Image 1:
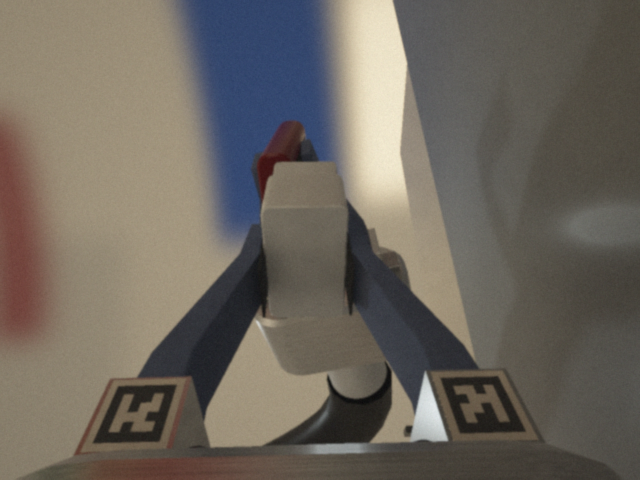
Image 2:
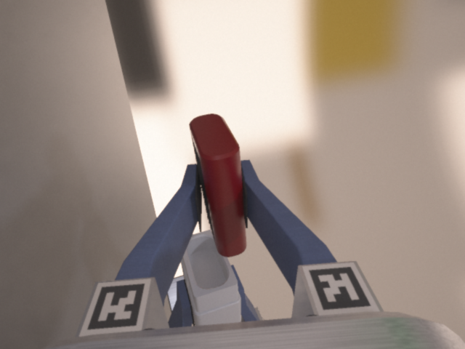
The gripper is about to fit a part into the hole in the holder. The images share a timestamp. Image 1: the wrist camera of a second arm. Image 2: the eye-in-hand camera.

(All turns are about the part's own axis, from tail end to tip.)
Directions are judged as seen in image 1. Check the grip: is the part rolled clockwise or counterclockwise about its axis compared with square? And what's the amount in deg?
12° clockwise
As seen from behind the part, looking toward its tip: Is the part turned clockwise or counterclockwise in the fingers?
counterclockwise
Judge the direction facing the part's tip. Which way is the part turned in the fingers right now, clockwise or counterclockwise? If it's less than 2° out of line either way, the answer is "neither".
clockwise
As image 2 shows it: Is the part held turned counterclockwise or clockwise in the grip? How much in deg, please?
12° counterclockwise
